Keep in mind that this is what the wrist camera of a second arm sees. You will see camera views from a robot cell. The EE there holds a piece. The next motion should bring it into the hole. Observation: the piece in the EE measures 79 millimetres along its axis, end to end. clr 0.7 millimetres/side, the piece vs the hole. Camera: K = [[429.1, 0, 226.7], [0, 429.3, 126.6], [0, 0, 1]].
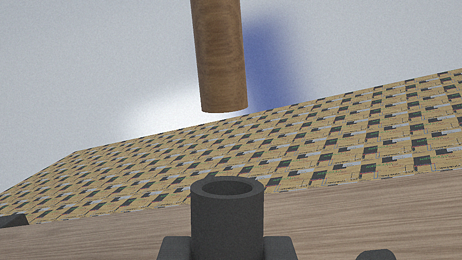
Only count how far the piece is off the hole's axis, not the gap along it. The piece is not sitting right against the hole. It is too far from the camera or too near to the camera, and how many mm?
Too far from the camera, by 1.5 mm.
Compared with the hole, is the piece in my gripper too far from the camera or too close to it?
It's too far from the camera.
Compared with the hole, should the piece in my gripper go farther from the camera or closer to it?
It should go closer to the camera.
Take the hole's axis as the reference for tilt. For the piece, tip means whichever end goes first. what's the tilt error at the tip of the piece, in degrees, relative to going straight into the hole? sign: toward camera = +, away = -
-4°
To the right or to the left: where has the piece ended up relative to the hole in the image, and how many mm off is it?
To the left, 0.7 mm
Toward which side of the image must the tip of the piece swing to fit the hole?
Left
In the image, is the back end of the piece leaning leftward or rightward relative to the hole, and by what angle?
Leftward, 5°
